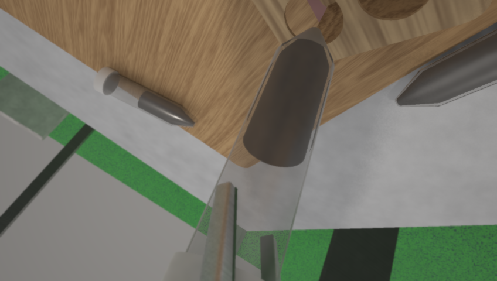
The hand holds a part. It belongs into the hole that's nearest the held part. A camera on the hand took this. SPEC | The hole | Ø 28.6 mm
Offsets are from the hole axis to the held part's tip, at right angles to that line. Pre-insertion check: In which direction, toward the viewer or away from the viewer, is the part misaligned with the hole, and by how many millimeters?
Away from the viewer, 6 mm
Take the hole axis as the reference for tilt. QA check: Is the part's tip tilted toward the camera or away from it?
The tip is tilted 3° away from the camera.
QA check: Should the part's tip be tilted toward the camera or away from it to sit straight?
The tip should be tilted 3° toward the camera.
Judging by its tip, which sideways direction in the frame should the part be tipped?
Right
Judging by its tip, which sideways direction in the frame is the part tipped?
Left
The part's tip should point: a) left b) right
b
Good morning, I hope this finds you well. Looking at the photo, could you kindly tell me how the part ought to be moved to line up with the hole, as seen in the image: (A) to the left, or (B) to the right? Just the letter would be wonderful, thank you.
A
